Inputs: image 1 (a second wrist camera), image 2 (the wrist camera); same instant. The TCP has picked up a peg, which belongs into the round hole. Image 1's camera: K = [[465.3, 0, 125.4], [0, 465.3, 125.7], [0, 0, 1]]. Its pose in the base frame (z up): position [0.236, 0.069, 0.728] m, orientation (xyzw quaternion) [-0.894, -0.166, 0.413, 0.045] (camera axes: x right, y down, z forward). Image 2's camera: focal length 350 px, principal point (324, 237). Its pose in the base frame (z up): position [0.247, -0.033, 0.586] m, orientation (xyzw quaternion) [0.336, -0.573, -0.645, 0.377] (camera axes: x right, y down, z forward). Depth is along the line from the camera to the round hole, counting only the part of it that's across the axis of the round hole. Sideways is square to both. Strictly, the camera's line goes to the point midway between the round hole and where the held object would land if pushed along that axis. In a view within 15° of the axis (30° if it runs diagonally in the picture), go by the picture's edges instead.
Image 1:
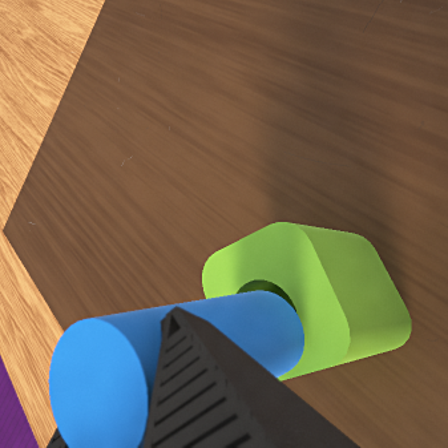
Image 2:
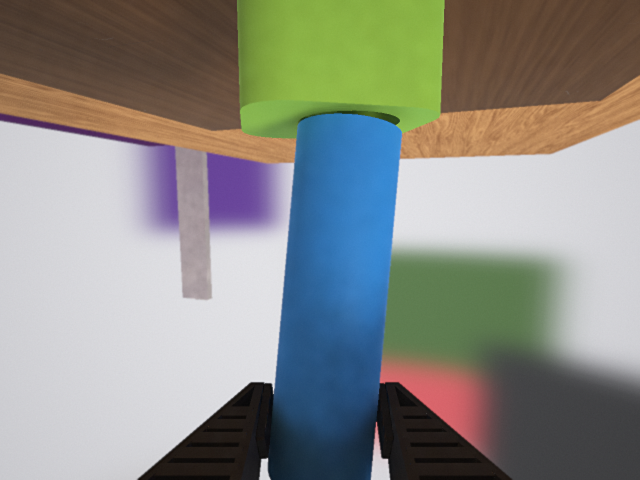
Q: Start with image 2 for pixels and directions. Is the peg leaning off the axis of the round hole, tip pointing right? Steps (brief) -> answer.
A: Tip at (349, 132)
50 mm back along its center line: (332, 320)
If it were straight, that would be at (347, 315)
The difference has a component of 14.8 px left
At about 3.67 px/mm, that's 14.8 / 3.67 = 4.0 mm
Its rear end leans asin(4.0 / 50) = 5° that way, so its tip points right
Final answer: yes
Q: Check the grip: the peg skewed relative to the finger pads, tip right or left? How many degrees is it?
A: right, 5°
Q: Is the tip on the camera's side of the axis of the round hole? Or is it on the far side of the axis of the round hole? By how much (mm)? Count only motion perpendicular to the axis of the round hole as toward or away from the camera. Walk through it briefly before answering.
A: Image 2: tip at (349, 132), round hole at (348, 122)
Image 1: tip at (264, 331), round hole at (262, 319)
Let g be the gap along the axis, d the offset away from image 2's camera, and s the offset to the right in image 2
s ≈ 0.2 mm
In image 2 it looks 2.4 mm out along the axis: 0.98 g + 0.2 d = 2.4
In image 1 it looks 3.9 mm across the axis (down is positive): -0.88 d + 0.47 s = 3.9
Solving: g = 3.3 mm, d = -4.3 mm
Final answer: camera's side, 4.3 mm
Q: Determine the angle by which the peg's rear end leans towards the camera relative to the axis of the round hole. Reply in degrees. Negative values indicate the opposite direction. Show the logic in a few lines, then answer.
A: If it were straight, the peg would be seen about 80° from end-on
It's seen about 73° from end-on
Its rear end leans 80 - 73 = 7° towards the camera, so its tip points away from the camera
Final answer: 7
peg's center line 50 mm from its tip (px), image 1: (191, 356)
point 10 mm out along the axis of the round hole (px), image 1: (247, 321)
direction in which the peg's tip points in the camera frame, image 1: [0.62, 0.20, 0.76]
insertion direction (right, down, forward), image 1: [0.72, 0.22, 0.65]
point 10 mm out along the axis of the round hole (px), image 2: (348, 159)
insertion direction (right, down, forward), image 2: [0.00, -0.99, -0.12]
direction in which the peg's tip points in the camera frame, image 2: [0.09, -1.00, 0.00]
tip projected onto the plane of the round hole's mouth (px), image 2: (349, 119)
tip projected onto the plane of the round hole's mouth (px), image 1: (269, 331)
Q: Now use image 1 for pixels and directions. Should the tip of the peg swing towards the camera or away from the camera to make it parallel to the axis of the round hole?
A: towards
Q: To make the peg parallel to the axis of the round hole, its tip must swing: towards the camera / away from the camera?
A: towards
